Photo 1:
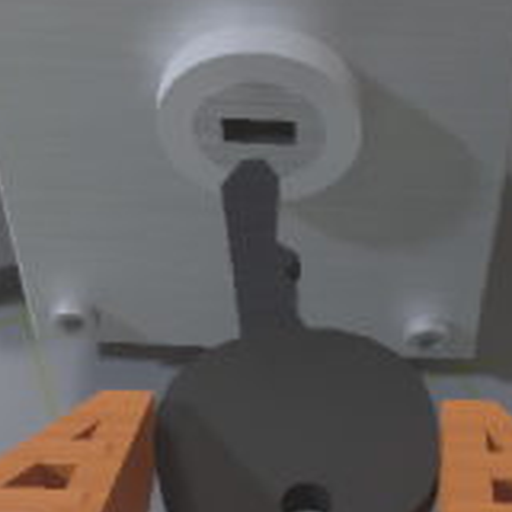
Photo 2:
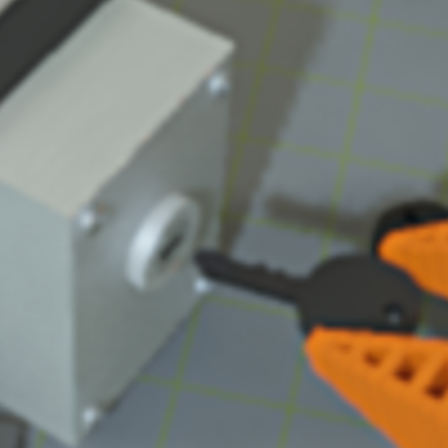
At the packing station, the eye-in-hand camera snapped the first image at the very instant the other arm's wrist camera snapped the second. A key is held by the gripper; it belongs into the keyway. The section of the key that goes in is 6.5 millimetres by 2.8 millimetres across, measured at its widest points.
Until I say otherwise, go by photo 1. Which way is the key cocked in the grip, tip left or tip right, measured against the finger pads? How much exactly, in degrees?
left, 10°
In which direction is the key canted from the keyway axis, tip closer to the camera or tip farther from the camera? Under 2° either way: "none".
farther
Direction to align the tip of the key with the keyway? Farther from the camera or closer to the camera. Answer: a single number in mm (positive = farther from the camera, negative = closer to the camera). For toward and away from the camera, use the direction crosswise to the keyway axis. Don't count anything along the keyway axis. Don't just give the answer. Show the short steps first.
Photo 1: tip at (253, 170), keyway at (258, 131)
Photo 2: tip at (195, 257), keyway at (171, 246)
Let g be the gap along the axis, d the offset away from photo 1's camera, and s the offset to the right in photo 1
s ≈ -0.1 mm
In photo 1 it looks 3.4 mm out along the axis: 0.72 g + 0.7 d = 3.4
In photo 2 it looks 4.9 mm out along the axis: 0.94 g + 0.25 d + 0.21 s = 4.9
Solving: g = 5.4 mm, d = -0.7 mm
Answer: 0.7
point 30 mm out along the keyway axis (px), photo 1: (234, 396)
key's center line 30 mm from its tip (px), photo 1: (292, 422)
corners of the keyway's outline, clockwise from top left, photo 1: (221, 117), (295, 120), (295, 145), (222, 142)
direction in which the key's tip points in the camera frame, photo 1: [-0.12, -0.82, 0.57]
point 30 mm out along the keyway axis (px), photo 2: (306, 320)
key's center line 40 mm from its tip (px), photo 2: (396, 318)
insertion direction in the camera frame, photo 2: [-0.81, -0.50, 0.31]
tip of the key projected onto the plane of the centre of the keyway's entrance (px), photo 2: (171, 244)
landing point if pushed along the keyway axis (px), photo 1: (257, 126)
